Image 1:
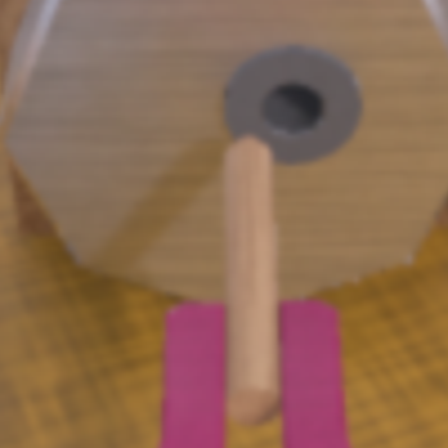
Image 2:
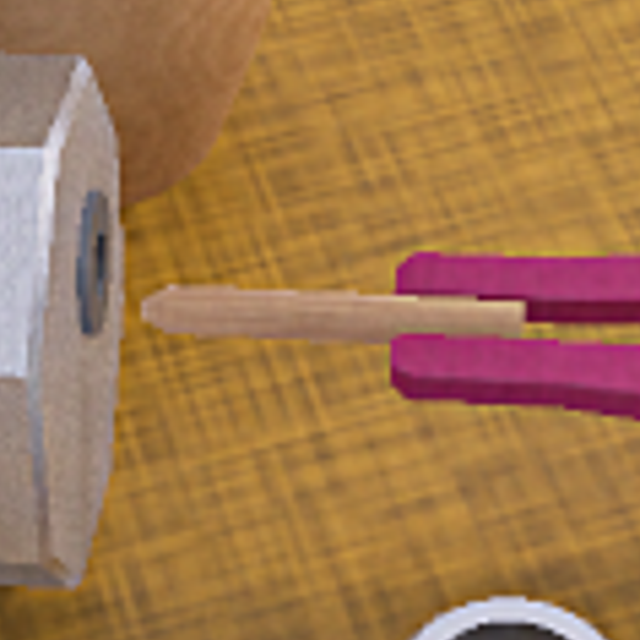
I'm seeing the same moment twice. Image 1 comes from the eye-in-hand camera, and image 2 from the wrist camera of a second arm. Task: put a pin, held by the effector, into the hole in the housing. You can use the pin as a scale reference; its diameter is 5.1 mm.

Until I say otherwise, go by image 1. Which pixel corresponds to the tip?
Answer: (248, 142)
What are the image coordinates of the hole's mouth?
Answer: (292, 109)
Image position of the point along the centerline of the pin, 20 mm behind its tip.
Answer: (250, 260)
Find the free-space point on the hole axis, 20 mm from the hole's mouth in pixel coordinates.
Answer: (299, 222)
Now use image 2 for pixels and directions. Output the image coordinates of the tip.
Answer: (140, 308)
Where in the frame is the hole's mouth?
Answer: (100, 263)
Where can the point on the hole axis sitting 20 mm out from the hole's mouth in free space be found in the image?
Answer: (282, 272)
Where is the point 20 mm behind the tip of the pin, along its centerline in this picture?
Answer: (325, 316)
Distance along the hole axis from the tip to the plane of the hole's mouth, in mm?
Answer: 5.0 mm
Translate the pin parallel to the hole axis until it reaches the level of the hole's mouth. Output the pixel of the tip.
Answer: (94, 306)
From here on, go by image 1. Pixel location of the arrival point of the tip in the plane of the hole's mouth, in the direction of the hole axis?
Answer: (247, 116)
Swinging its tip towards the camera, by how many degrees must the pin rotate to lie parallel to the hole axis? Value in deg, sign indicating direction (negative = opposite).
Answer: 0
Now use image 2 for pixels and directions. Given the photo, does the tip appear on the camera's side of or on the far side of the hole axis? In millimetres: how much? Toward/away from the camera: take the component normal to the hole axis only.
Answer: 2.6 mm to the camera's side
